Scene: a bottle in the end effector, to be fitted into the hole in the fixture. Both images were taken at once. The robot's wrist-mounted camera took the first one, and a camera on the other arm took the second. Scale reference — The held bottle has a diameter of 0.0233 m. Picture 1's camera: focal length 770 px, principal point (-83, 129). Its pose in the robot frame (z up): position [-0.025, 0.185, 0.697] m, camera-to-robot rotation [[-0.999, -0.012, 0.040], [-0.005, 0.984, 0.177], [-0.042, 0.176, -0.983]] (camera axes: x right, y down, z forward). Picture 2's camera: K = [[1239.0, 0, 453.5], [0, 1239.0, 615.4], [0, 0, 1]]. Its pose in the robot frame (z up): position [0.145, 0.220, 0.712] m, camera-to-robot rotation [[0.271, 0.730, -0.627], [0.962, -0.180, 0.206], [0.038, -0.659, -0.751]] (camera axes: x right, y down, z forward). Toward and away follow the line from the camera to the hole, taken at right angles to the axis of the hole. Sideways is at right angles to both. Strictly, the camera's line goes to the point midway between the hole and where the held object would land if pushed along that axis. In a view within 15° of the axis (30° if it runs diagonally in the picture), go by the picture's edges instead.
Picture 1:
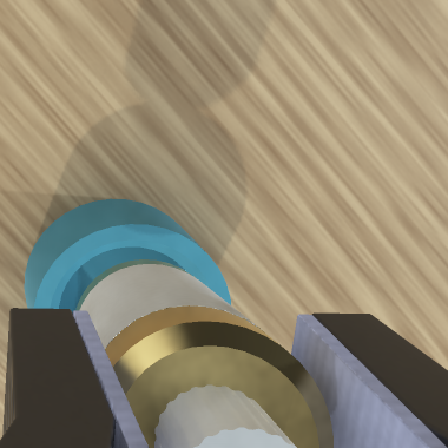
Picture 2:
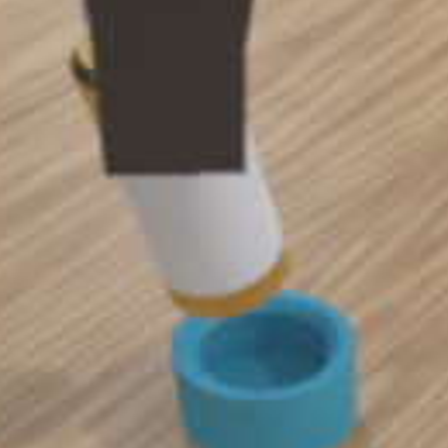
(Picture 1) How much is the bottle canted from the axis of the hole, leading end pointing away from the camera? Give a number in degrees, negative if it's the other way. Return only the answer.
13.5
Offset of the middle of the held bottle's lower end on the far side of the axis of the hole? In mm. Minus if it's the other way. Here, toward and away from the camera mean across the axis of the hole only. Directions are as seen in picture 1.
-5
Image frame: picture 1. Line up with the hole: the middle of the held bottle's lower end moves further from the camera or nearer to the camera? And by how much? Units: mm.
5 mm further
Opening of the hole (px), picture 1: (131, 318)
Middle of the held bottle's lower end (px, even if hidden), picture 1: (145, 329)
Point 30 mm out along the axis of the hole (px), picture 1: (179, 404)
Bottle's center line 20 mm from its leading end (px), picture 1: (165, 362)
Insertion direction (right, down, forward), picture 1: [0.04, -0.18, 0.98]
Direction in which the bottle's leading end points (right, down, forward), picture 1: [0.15, 0.03, 0.99]
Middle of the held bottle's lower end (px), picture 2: (230, 281)
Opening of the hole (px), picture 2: (263, 342)
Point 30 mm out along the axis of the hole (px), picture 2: (250, 204)
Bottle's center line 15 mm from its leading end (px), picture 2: (206, 217)
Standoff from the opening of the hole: 16 mm
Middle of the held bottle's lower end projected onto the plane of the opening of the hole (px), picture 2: (238, 351)
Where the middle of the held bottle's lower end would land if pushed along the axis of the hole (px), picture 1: (123, 291)
